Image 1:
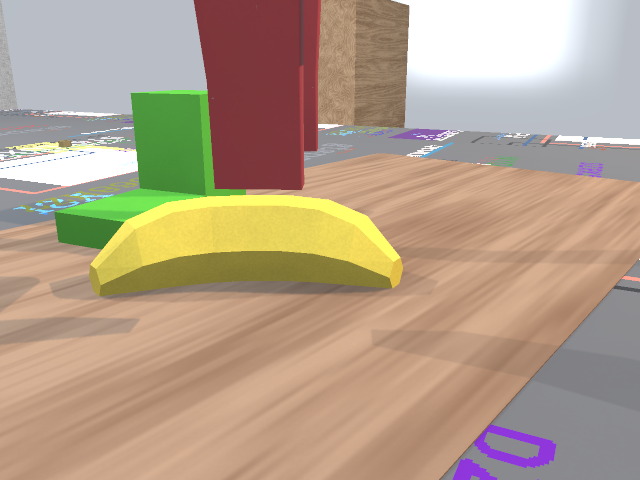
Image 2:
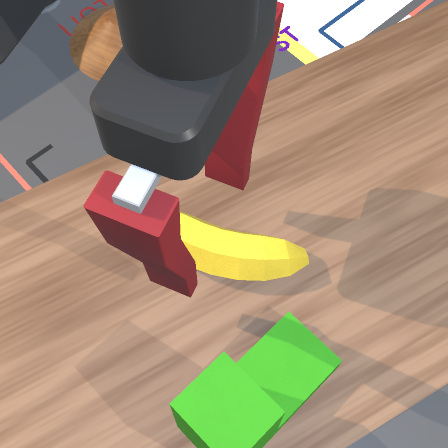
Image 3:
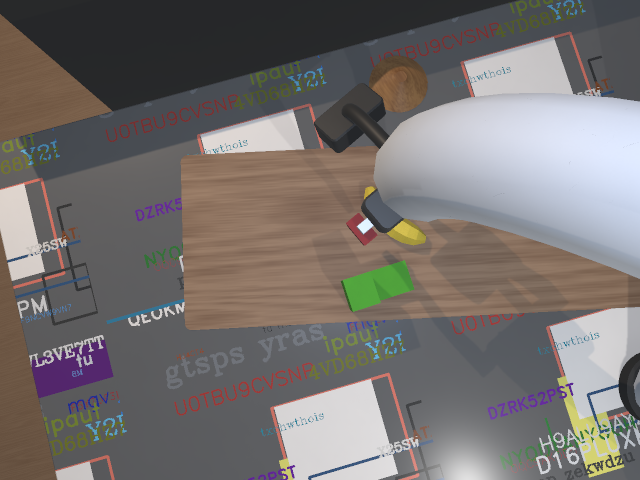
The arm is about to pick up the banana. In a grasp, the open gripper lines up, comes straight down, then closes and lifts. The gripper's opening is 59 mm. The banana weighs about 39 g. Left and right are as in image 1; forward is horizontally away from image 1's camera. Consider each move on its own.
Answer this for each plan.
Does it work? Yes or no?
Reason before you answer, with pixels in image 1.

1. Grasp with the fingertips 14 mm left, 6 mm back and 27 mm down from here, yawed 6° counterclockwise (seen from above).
Open fingertips: (241, 225) and (226, 283)
Their height above the table: 10 mm
Way in: clear.
The fingers overlap it by 16 mm from their tips.
Width at the pads: 30 mm
Once gripped, the pads press on it head-on.
Weight: about 39 g
Center of mass: (249, 242), 6 mm horizontally from the middle of where it's gripped
The pads can hold that.
Answer: Yes

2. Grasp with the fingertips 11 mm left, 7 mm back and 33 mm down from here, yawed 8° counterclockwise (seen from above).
Open fingertips: (245, 242) and (238, 305)
Their height above the table: 4 mm
Way in: clear.
The fingers overlap it by 22 mm from their tips.
Width at the pads: 29 mm
Once gripped, the pads press on it head-on.
Weight: about 39 g
Center of mass: (249, 242), 6 mm horizontally from the middle of where it's gripped
The pads can hold that.
Answer: Yes

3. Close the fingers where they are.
Open fingertips: (262, 183) and (286, 151)
Their height above the table: 37 mm
Way in: clear.
Between the pads: nothing. They close 11 mm short of it.
Answer: No
